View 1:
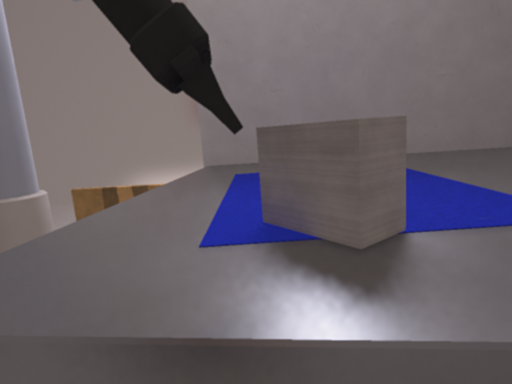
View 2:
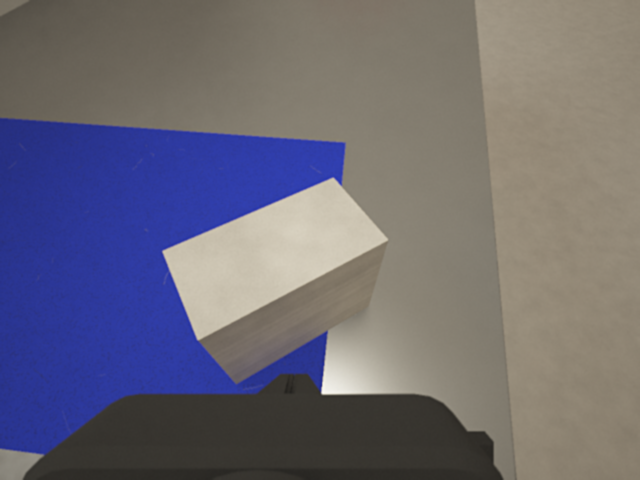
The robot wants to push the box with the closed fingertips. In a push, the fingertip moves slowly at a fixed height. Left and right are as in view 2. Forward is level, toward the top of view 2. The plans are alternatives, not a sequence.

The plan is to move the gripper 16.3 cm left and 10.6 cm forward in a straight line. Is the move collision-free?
No

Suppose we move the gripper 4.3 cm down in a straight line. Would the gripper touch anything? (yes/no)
no

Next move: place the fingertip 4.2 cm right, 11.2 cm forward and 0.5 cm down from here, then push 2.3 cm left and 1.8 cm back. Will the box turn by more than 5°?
No

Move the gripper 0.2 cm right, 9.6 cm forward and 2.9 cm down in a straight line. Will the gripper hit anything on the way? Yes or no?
Yes

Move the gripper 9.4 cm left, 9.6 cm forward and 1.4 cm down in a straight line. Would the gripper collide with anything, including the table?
Yes.
